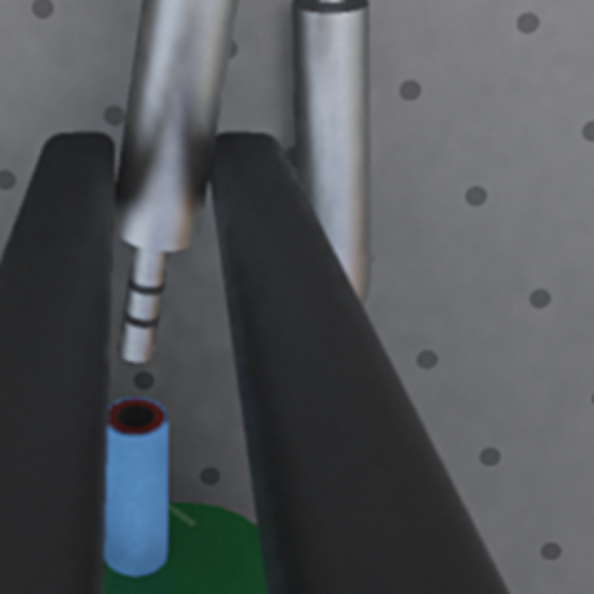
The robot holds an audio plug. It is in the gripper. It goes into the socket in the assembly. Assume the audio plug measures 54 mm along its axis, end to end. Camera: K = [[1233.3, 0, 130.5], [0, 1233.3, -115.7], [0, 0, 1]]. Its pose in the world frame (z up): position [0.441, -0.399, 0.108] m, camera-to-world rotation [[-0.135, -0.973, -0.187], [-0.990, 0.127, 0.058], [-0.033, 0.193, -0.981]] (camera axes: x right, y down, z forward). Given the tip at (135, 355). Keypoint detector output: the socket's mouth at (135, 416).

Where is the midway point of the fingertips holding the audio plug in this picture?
(161, 157)

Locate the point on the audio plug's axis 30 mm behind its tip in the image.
(179, 67)

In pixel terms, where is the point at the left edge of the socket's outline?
(116, 416)

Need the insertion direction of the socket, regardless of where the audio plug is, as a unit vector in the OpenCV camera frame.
[0.00, 0.98, 0.19]

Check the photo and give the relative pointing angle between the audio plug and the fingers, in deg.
86°

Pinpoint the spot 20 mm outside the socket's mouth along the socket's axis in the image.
(135, 225)

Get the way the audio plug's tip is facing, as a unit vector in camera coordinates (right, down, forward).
[-0.13, 0.96, 0.26]

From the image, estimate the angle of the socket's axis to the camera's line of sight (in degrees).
56°

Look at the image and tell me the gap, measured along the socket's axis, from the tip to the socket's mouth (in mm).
6.6 mm

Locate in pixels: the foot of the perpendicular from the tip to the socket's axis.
(135, 355)

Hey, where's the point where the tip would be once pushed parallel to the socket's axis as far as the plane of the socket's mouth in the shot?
(135, 416)

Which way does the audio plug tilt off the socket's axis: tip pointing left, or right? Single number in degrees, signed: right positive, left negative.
-8

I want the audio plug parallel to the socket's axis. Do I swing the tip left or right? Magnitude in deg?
right, 8°

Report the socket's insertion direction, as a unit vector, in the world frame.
[-0.99, 0.14, 0.00]

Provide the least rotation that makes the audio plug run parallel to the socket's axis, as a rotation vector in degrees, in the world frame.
[0, 4, 8]

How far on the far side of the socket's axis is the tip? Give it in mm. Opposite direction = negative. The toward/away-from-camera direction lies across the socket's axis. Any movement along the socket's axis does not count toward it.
0.0

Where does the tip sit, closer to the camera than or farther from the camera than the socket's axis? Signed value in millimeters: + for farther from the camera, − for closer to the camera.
0.0

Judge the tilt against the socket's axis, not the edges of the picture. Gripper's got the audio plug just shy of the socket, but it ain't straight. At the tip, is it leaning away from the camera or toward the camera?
Away

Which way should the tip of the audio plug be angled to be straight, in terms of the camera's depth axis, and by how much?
Toward the camera, 4°
